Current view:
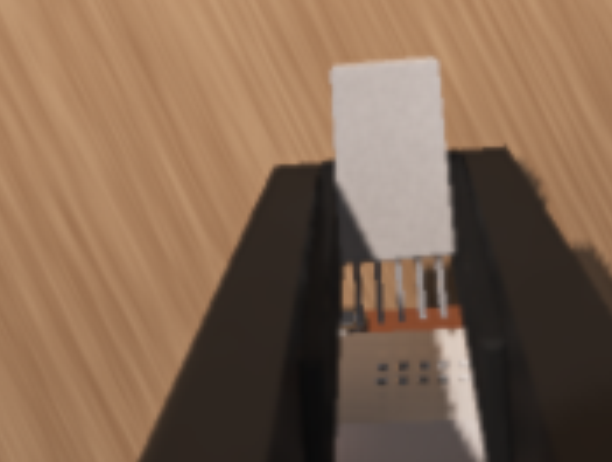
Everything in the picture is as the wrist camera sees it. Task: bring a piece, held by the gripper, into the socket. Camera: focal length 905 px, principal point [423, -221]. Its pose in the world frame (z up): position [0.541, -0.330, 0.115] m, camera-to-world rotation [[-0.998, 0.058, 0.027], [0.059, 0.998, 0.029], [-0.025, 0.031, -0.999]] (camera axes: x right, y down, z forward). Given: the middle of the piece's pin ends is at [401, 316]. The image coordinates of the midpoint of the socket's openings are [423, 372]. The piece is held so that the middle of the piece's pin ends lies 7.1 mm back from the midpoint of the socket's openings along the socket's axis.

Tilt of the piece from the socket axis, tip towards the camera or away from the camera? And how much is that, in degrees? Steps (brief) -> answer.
If it were straight, the piece would be seen about 58° from end-on
It's seen about 73° from end-on
Its tail end leans 73 - 58 = 15° away from the camera, so its tip points towards the camera
Answer: 15° towards
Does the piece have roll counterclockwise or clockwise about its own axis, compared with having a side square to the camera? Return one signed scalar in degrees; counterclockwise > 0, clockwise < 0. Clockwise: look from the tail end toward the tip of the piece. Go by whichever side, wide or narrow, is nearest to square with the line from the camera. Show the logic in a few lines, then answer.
Across its tip, its midline runs from [357, 321] to [446, 312]
Square to the camera, that would run from [356, 321] to [446, 312]
So it's rolled about 0°
Answer: 0
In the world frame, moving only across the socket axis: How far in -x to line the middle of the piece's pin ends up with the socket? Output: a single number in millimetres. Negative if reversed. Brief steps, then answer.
Move right ≈ 2.3 mm, along [-1.00, 0.00, -0.08]
Move away from the camera ≈ -0.1 mm, along [0.08, 0.00, -1.00]
x: 2.3 × -1.0 + -0.1 × 0.08 = -2.3 mm
Answer: 2.3
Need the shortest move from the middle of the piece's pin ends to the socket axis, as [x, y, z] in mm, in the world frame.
[-2.3, 0.0, -0.1]
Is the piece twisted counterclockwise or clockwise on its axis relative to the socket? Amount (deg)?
5° counterclockwise
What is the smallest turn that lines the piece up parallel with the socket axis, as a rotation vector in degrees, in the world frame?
[-15, 0, -2]
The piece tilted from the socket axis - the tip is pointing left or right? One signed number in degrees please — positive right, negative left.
1
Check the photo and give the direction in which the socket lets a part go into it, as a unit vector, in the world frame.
[0.00, 1.00, 0.00]
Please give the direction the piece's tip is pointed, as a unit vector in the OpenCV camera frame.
[0.08, 0.97, -0.23]
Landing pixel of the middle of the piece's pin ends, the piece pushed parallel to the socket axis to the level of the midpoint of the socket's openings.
[405, 373]
